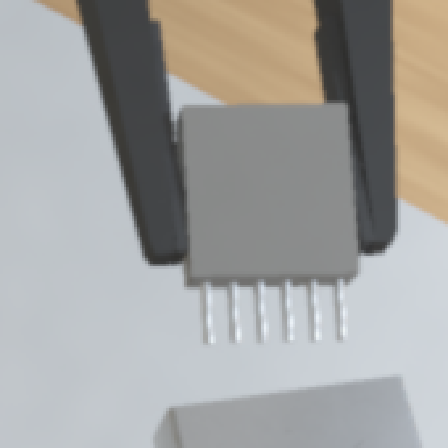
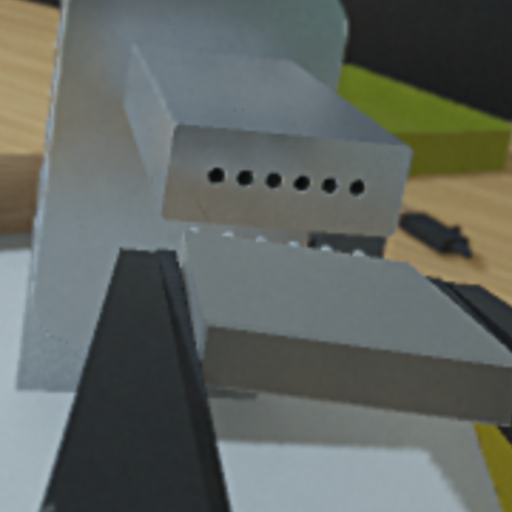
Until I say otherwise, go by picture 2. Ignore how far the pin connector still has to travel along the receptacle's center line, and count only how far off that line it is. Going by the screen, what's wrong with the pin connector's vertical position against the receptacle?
It's low

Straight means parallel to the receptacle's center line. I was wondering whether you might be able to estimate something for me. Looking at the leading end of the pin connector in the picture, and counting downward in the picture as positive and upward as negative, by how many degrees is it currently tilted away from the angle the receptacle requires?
+10°

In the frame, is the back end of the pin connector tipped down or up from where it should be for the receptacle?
up

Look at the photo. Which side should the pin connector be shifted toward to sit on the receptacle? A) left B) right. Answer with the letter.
B

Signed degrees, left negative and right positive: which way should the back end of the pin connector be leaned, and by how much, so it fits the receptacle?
+6°

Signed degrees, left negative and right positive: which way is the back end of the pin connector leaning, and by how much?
-6°

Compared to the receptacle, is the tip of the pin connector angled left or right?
Right.
